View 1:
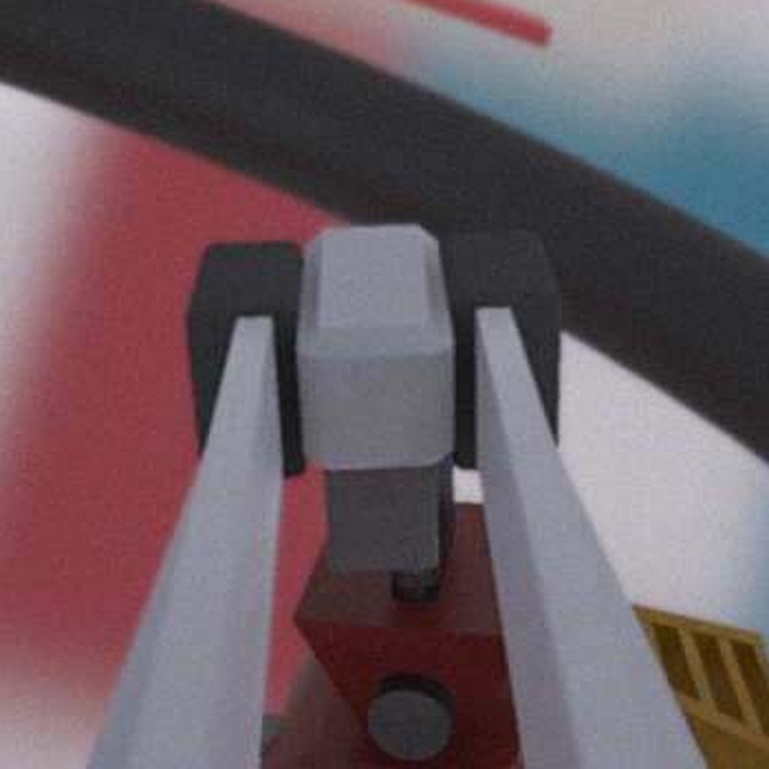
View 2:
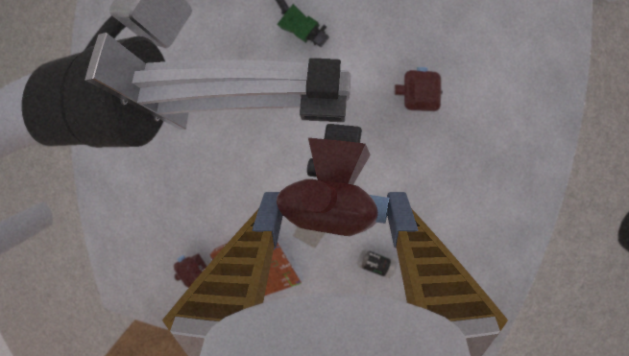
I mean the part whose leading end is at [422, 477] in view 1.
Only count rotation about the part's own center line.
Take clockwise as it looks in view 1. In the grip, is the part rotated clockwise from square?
yes
